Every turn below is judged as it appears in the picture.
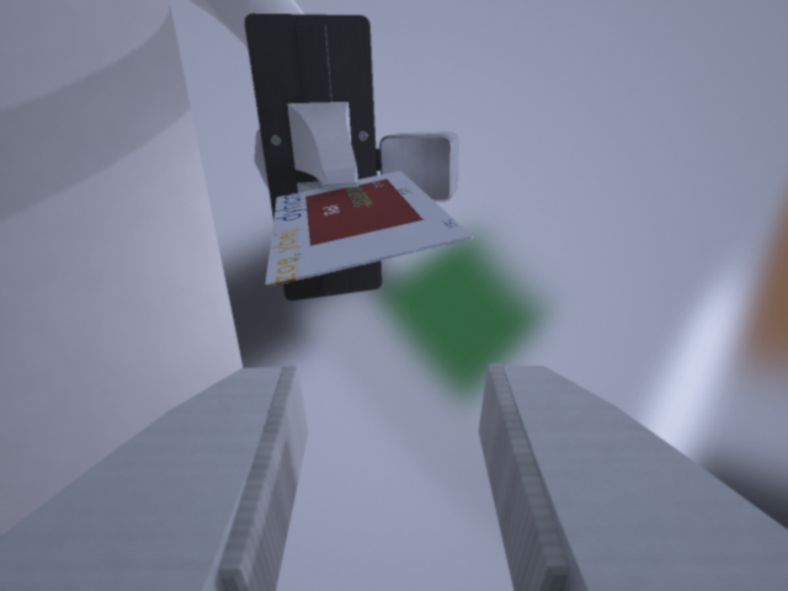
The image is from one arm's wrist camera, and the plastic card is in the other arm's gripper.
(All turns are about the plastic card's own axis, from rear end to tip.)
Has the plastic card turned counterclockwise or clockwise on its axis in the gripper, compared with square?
Counterclockwise
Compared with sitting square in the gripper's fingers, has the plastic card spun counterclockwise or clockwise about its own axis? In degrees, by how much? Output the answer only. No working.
8 degrees counterclockwise
